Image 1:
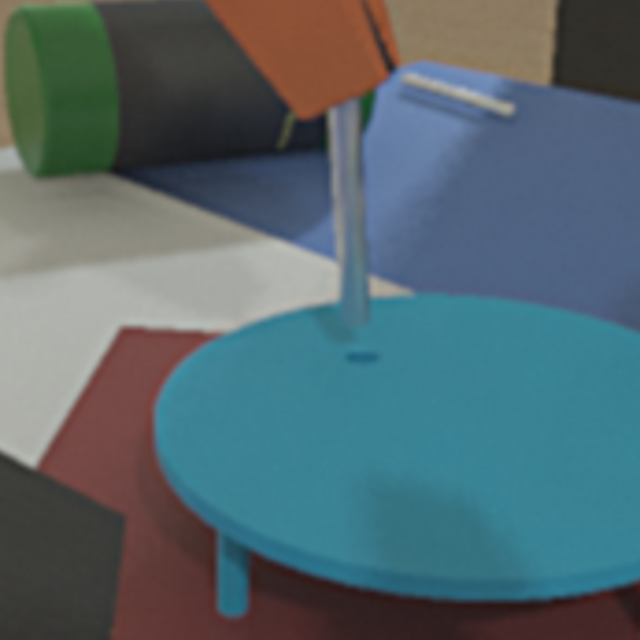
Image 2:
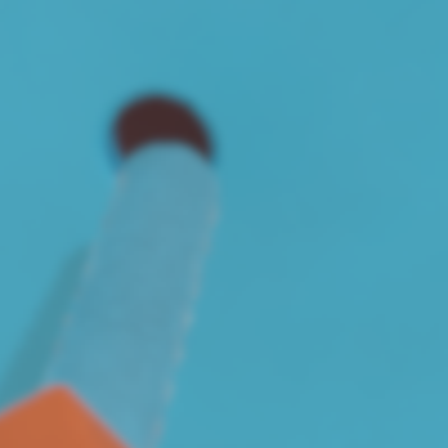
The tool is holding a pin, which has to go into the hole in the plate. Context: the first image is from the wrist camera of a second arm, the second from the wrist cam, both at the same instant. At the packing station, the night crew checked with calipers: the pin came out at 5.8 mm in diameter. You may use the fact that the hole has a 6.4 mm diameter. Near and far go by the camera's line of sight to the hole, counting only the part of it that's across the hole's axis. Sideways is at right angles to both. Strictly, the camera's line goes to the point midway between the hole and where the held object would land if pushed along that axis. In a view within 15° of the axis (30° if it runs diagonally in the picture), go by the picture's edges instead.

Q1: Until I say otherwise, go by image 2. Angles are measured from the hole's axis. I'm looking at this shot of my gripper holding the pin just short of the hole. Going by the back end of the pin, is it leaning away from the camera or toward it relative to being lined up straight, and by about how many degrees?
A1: Away from the camera, 3°
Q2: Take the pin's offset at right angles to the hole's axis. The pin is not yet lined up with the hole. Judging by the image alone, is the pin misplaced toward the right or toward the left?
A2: Toward the right
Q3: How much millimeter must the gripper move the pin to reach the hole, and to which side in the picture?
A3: 1.7 mm to the left
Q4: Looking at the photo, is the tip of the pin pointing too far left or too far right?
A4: It's pointing too far left.
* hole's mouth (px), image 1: (362, 355)
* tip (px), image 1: (355, 321)
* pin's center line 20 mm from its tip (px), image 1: (350, 221)
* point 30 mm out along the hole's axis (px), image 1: (367, 209)
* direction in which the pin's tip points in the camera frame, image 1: [0.04, 0.95, 0.31]
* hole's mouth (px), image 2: (157, 149)
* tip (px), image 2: (168, 193)
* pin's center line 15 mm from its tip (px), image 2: (134, 303)
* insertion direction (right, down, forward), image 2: [0.28, -0.42, 0.86]
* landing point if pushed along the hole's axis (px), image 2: (187, 155)
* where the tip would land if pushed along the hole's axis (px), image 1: (354, 357)
